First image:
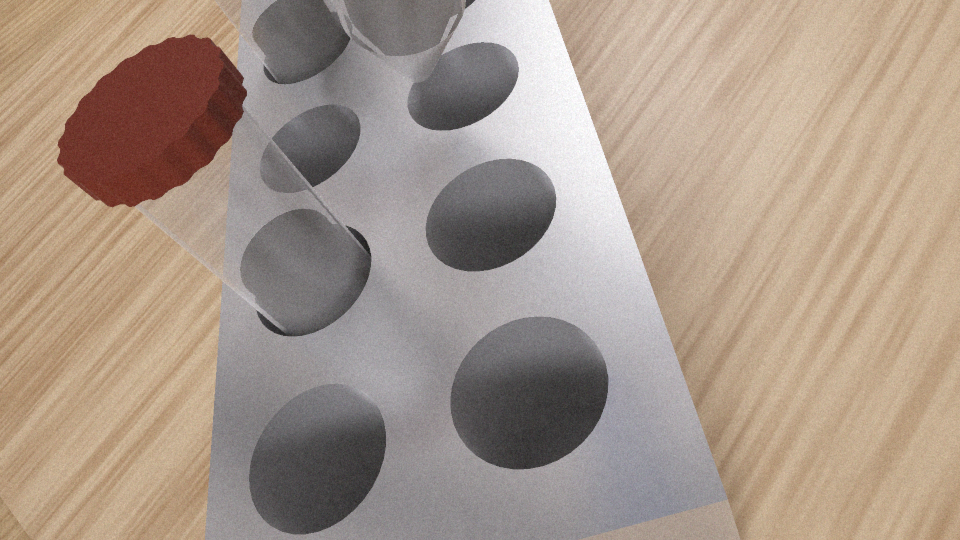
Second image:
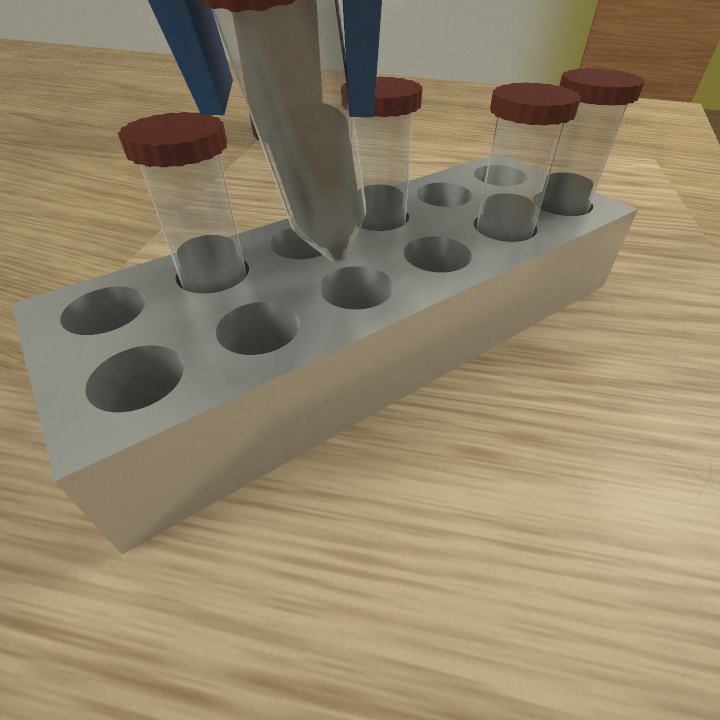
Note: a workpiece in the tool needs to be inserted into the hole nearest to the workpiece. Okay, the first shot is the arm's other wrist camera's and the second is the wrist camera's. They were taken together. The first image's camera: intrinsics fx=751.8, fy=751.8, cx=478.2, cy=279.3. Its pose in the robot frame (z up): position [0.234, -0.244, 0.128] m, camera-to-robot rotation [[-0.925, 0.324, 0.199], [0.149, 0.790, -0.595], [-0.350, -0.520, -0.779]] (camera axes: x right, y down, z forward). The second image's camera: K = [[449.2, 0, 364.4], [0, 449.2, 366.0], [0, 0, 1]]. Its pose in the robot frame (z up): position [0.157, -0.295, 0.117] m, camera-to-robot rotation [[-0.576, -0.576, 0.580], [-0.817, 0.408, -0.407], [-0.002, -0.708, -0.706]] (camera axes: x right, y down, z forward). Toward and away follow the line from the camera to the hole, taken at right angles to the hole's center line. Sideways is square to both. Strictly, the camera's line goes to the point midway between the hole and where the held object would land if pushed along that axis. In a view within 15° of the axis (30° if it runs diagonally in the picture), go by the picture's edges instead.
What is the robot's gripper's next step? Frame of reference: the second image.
Tilt the workpiece's upper end 7° to the right and 21° further from the camera, pivoting on its tip. Move the workpiece 0.53 cm to the right and 0.34 cm nearer to the camera. Then push it straight in.
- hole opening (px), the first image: [461, 85]
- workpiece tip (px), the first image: [417, 70]
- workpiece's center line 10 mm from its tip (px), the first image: [409, 35]
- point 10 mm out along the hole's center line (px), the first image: [441, 45]
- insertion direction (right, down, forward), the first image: [0.35, 0.52, 0.78]
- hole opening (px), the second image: [356, 286]
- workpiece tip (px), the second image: [338, 256]
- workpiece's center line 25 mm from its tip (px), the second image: [322, 194]
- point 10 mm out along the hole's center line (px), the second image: [355, 258]
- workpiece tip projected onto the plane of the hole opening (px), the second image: [339, 280]
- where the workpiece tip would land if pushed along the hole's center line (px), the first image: [436, 104]

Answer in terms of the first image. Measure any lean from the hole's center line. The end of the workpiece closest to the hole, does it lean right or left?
It leans left.

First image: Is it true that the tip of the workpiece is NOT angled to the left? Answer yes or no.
no

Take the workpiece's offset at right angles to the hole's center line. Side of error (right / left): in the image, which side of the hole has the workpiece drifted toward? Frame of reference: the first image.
Left

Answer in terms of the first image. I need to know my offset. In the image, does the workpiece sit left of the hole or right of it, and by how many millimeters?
Left of it, 6.1 mm
